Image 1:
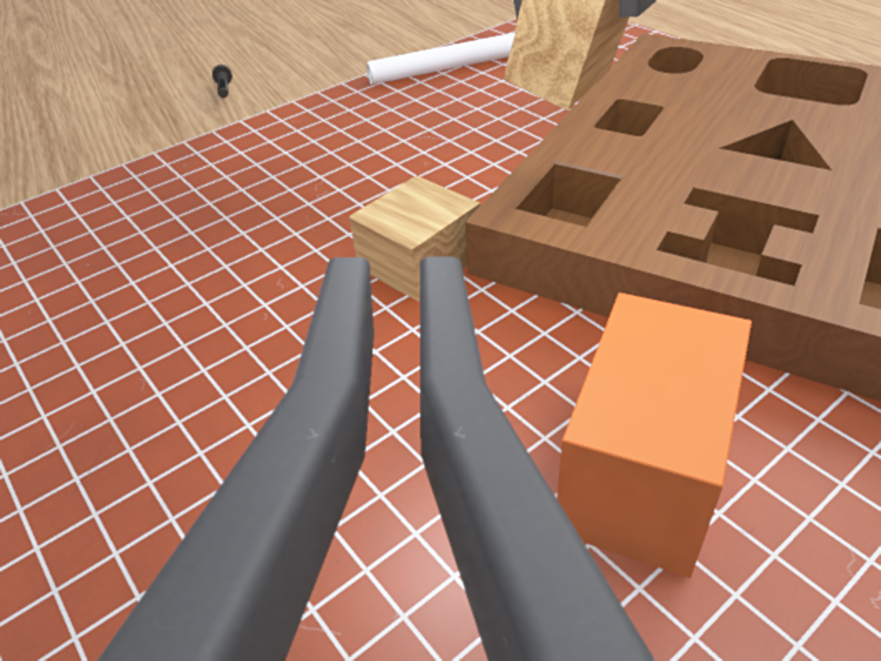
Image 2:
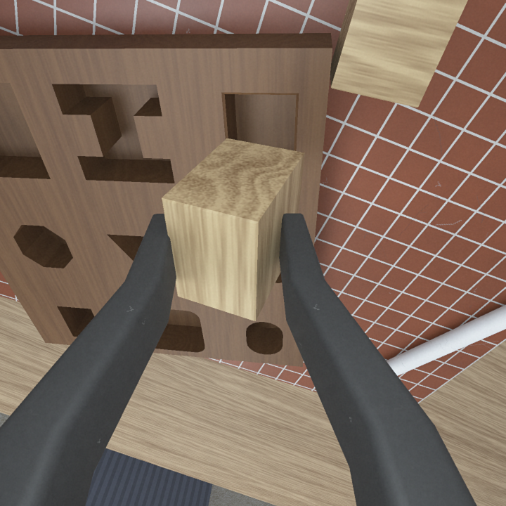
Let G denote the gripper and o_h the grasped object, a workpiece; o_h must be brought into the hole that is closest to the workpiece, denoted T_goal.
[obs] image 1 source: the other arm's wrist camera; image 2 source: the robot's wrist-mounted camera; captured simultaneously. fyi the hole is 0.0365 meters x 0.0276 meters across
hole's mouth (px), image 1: (569, 191)
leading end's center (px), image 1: (557, 75)
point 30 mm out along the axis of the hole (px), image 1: (574, 116)
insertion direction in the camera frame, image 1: [0.06, 0.74, 0.67]
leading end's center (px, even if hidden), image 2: (263, 193)
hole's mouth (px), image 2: (260, 140)
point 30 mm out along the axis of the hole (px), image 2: (251, 177)
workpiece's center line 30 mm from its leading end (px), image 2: (223, 248)
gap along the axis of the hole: 44.6 mm
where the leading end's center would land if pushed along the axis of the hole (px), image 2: (275, 135)
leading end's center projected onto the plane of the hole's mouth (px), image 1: (551, 191)
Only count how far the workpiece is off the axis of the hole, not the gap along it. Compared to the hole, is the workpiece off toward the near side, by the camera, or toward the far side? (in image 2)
Toward the near side, 3.9 mm.
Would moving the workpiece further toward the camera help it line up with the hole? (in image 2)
No
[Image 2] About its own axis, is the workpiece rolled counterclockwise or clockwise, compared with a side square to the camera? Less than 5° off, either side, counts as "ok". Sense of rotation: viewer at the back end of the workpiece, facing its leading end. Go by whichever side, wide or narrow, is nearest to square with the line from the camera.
counterclockwise
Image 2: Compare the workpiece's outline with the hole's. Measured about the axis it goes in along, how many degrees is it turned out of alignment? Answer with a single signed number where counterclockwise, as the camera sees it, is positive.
-2 degrees
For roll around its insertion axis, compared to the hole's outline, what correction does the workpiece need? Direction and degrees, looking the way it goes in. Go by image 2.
Counterclockwise 2°
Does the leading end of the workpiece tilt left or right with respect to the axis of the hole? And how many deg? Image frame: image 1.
left, 13°
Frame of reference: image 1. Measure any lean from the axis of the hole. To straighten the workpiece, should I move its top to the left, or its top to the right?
Top to the left
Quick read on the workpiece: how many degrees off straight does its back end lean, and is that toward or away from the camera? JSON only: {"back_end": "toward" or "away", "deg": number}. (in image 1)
{"back_end": "toward", "deg": 7}
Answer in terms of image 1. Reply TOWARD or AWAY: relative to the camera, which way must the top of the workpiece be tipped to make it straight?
AWAY
